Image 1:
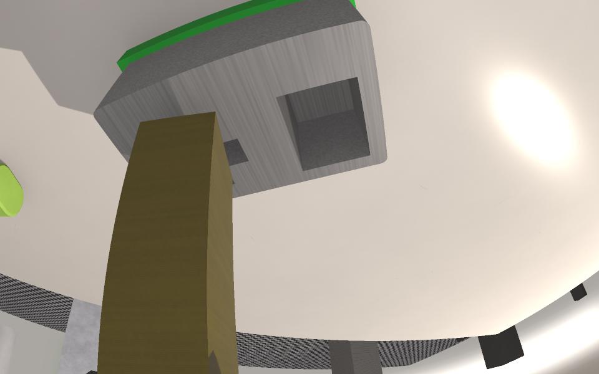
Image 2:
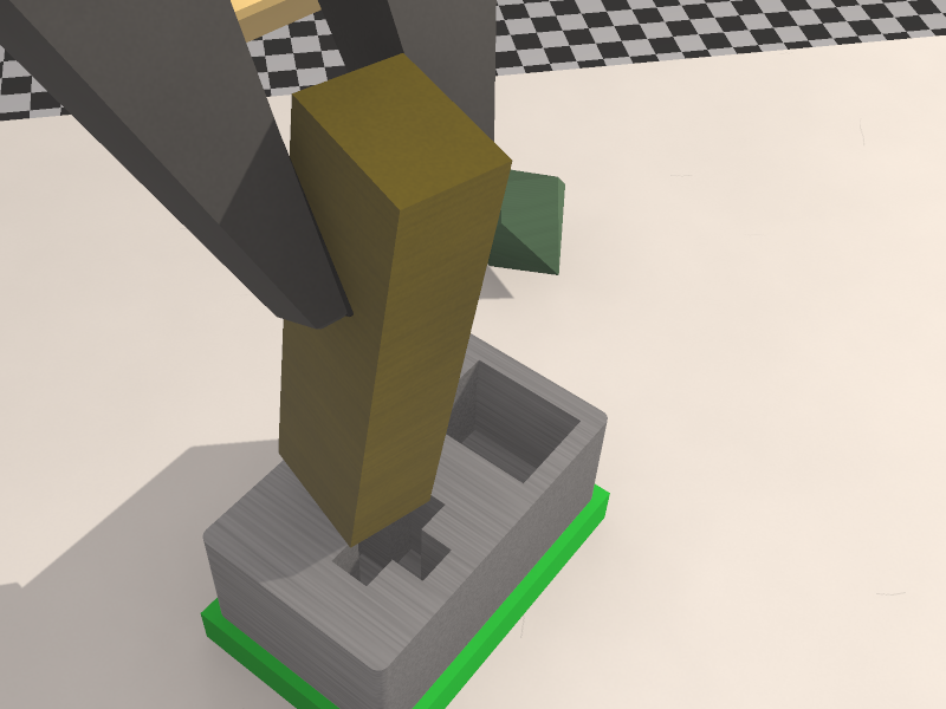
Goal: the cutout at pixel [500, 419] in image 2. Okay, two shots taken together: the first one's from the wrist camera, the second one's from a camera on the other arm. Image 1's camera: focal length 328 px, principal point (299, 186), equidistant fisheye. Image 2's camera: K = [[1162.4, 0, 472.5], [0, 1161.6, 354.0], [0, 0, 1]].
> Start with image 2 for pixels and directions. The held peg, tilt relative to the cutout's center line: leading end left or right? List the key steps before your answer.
Leading end at (353, 476)
50 mm back along its center line: (372, 340)
If it were straight, that would be at (343, 324)
The difference has a component of 29.6 px right
At about 5.25 px/mm, that's 29.6 / 5.25 = 5.6 mm
Its rear end leans asin(5.6 / 50) = 6° that way, so its leading end points left
Answer: left

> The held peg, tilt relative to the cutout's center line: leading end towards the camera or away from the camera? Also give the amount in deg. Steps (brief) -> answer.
If it were straight, the held peg would be seen about 36° from end-on
It's seen about 31° from end-on
Its rear end leans 36 - 31 = 5° towards the camera, so its leading end points away from the camera
Answer: away, 5 degrees

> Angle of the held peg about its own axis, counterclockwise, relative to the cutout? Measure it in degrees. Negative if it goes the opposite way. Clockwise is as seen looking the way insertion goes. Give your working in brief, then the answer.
Across its leading end, its midline runs from (313, 499) to (392, 454)
Matched to the cutout, that would run from (321, 507) to (384, 447)
So it's rolled about 14° clockwise
Answer: -14

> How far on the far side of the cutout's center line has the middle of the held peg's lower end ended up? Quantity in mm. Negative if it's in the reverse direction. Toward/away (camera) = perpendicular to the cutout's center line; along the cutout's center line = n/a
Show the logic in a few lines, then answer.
Image 2: leading end at (353, 476), cutout at (500, 419)
Image 1: leading end at (189, 152), cutout at (327, 128)
Let g be the gap along the axis, d the offset away from image 2's camera, and s the offset to the right in image 2
s ≈ -34.0 mm
In image 2 it looks -15.8 mm out along the axis: 0.62 g + 0.78 d + 0.07 s = -15.8
In image 1 it looks -2.8 mm out along the axis: 0.61 g - 0.5 d + 0.61 s = -2.8
Solving: g = 9.3 mm, d = -24.6 mm
Answer: -24.6
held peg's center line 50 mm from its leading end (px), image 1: (177, 325)
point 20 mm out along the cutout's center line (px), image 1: (337, 172)
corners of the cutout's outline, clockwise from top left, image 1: (275, 97), (357, 76), (370, 155), (302, 171)
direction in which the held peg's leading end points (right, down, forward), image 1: [-0.12, -0.80, 0.58]
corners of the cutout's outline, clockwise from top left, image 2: (419, 417), (479, 359), (581, 420), (523, 483)
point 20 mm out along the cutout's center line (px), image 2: (505, 365)
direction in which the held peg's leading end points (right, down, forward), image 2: [-0.15, 0.60, 0.78]
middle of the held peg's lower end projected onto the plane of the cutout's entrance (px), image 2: (355, 500)
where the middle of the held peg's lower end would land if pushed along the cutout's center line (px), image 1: (194, 133)
